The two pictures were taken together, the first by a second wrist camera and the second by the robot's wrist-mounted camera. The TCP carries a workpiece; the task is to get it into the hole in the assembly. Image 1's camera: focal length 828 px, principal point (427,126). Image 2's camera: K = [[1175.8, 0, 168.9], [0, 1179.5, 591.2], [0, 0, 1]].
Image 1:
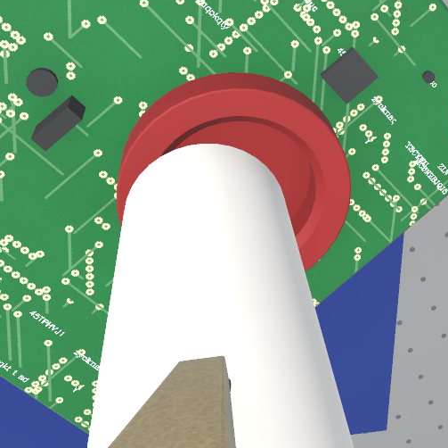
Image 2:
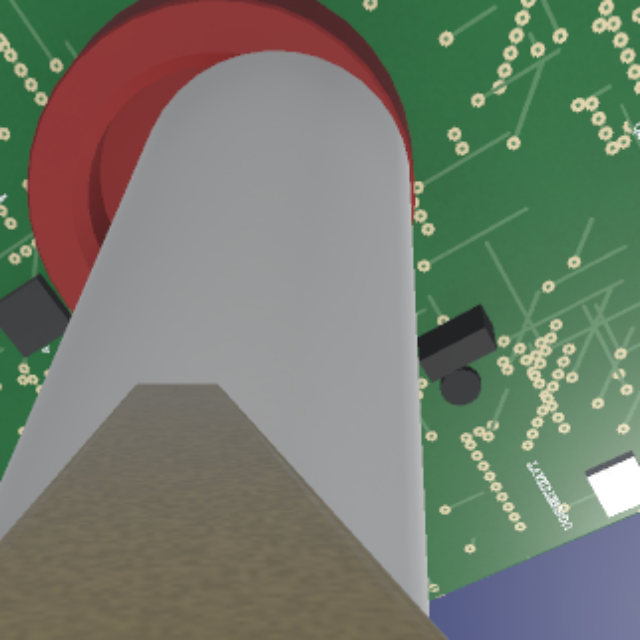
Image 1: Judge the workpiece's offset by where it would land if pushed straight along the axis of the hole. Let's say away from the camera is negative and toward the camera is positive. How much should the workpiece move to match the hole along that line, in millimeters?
+3 mm
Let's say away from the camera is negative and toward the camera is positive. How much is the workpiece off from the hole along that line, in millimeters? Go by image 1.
-3 mm
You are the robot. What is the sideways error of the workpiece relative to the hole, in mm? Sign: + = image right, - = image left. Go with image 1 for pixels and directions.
-7 mm
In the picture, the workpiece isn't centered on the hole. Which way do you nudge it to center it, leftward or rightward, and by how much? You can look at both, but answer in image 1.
Rightward, 7 mm
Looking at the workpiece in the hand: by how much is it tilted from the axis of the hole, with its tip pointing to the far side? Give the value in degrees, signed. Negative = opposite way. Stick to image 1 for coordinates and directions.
2
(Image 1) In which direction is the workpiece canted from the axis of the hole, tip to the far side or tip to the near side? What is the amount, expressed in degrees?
2° to the far side
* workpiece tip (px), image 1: (206,217)
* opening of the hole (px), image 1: (238,198)
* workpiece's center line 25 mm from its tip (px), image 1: (210,268)
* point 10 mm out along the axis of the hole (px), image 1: (241,217)
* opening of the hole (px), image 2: (216,211)
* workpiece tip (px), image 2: (273,193)
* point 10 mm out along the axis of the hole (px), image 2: (208,238)
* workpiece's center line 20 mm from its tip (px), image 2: (261,257)
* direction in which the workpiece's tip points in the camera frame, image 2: [0.14, -0.64, 0.76]
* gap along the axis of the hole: 1 mm
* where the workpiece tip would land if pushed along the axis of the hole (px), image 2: (273,191)
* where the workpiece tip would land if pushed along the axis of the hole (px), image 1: (206,215)
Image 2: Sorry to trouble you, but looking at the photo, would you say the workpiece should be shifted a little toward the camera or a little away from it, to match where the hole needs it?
away
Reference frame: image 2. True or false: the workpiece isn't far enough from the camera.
True
